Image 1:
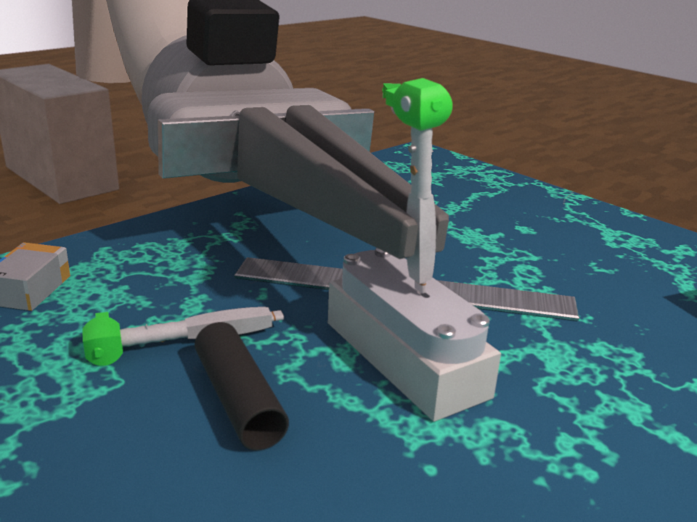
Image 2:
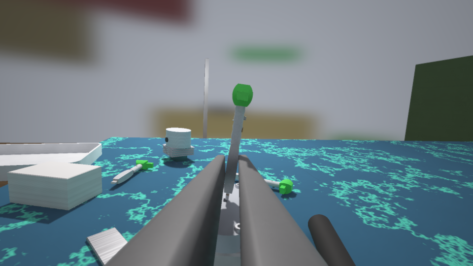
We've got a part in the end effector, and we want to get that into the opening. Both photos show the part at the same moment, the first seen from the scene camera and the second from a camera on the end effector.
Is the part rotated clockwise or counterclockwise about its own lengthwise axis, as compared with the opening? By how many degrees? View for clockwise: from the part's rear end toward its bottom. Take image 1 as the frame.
Unclear from this view: probably between 21° clockwise and 11° counterclockwise. A closer look or another angle would help.

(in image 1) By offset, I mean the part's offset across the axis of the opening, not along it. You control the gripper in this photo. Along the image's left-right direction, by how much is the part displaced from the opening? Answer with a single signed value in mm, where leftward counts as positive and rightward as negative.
+1.3 mm

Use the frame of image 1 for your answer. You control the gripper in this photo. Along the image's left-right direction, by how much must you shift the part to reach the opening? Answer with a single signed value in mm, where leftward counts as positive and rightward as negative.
-1.3 mm

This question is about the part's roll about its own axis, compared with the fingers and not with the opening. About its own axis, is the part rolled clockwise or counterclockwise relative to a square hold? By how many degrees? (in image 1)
Unclear from this view: probably between 10° clockwise and 21° counterclockwise. A closer look or another angle would help.

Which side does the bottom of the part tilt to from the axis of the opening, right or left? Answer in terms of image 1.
Right

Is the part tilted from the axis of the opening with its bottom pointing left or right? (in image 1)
Right
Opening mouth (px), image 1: [423, 294]
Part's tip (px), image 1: [420, 289]
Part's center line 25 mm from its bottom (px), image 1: [420, 226]
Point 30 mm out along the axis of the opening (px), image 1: [431, 215]
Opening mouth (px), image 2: [225, 200]
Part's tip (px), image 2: [227, 198]
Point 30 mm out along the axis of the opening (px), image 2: [227, 155]
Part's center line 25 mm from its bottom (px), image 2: [232, 161]
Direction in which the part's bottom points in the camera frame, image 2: [-0.14, 0.98, 0.13]
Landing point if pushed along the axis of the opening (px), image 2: [226, 200]
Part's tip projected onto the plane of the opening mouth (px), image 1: [419, 293]
